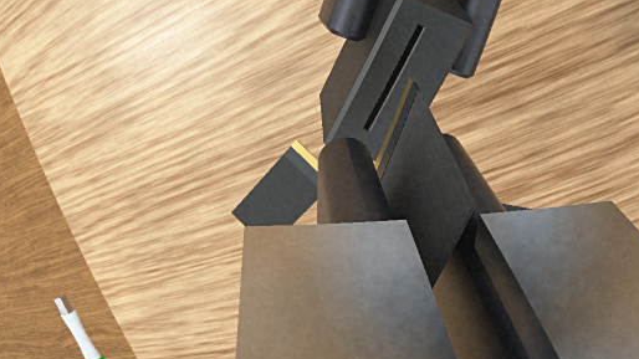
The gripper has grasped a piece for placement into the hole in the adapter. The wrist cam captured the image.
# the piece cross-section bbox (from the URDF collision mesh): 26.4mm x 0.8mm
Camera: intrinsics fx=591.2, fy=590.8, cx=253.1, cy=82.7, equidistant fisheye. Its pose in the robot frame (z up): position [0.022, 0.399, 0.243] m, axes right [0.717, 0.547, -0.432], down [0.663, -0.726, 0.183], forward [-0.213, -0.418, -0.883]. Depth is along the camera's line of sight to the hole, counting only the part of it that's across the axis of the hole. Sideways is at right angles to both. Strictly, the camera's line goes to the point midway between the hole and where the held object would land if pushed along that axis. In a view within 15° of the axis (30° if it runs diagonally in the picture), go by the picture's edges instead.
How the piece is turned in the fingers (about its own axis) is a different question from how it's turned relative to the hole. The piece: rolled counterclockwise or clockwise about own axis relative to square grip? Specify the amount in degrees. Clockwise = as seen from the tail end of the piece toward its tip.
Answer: 19° clockwise
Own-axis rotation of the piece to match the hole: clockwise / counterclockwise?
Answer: clockwise
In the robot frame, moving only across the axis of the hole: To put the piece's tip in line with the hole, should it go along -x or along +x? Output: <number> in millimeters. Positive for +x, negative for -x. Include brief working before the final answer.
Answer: Move right ≈ 4.0 mm, along [0.52, 0.81, -0.27]
Move farther from the camera ≈ -8.2 mm, along [0.72, -0.59, -0.37]
x: 4.0 × 0.52 + -8.2 × 0.72 = -3.8 mm
=> -3.8
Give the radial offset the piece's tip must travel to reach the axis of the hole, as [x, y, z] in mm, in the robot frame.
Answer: [-3.8, 8.0, 1.9]
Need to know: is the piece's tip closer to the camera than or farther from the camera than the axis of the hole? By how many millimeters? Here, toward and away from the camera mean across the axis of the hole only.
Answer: 8.2 mm farther
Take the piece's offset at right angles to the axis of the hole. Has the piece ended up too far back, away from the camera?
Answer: Yes
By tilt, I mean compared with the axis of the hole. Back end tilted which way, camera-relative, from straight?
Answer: Toward the camera.
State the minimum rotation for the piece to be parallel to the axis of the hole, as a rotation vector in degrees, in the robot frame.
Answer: [7, 9, -3]
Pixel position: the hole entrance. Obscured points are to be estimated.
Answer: (393, 80)
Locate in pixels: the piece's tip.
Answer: (389, 133)
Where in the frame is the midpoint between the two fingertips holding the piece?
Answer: (388, 189)
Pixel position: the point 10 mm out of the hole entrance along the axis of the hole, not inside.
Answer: (400, 103)
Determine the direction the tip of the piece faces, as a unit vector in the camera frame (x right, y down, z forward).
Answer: [0.11, -0.28, 0.95]
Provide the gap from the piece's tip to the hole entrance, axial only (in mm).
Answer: 6.9
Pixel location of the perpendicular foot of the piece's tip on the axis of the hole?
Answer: (398, 96)
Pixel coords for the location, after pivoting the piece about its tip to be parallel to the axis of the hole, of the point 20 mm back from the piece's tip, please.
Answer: (404, 192)
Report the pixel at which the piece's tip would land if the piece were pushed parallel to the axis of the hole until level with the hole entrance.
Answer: (384, 116)
